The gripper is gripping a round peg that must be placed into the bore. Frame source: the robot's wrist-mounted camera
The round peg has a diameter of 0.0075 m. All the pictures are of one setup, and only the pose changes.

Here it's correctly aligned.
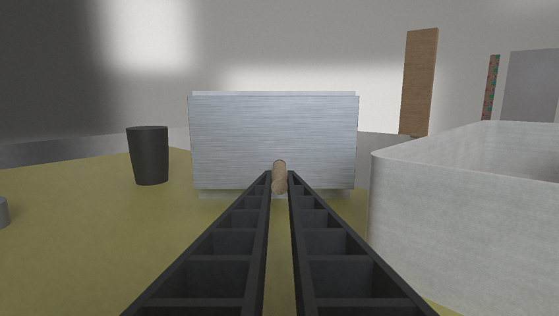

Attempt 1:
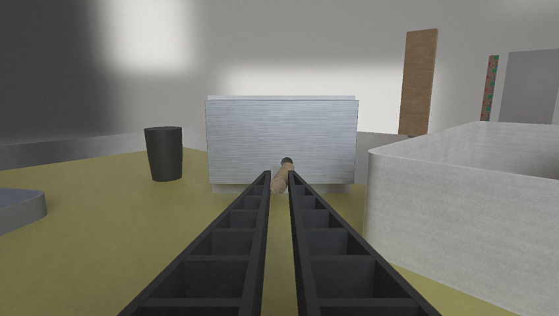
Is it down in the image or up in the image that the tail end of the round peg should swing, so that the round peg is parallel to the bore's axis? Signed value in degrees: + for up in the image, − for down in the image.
-2
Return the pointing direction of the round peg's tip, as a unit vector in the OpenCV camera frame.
[0.14, -0.17, 0.97]

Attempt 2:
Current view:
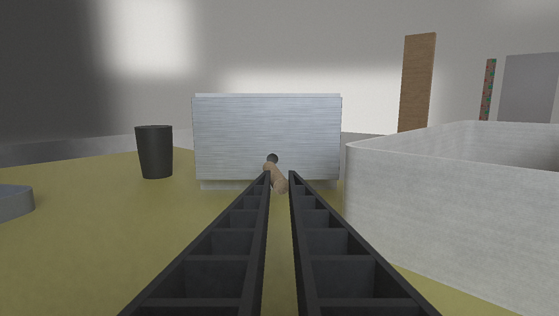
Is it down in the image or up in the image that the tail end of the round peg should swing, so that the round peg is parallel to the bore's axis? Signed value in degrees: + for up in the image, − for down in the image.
0
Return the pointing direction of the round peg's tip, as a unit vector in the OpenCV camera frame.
[-0.18, -0.19, 0.96]

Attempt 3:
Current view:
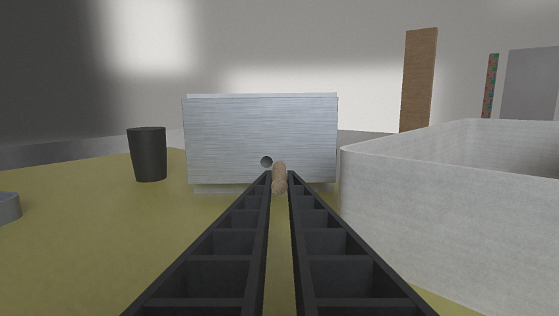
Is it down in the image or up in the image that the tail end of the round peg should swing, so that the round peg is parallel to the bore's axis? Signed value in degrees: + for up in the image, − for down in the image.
-1
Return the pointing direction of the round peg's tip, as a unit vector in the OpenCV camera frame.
[0.00, -0.20, 0.98]

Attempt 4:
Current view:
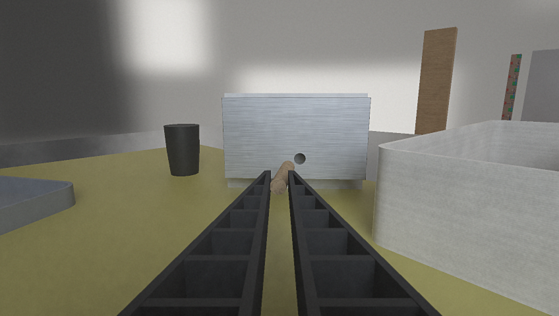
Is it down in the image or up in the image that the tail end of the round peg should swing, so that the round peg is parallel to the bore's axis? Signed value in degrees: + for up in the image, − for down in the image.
0
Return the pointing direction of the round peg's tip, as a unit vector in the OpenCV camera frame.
[0.15, -0.21, 0.97]

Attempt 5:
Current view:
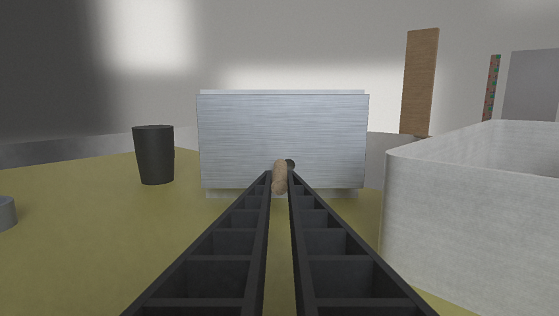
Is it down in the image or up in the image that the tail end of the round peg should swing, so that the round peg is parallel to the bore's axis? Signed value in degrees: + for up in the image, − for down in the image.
+2
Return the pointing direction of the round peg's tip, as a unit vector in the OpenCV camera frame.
[0.02, -0.24, 0.97]

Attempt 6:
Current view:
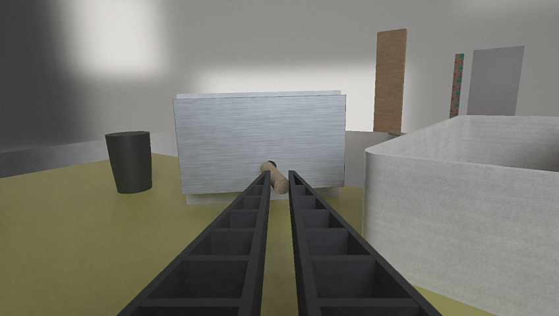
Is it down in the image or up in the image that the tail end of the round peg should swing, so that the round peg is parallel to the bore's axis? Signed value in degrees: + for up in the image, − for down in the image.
-1
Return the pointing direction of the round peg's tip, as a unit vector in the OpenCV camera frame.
[-0.23, -0.19, 0.96]
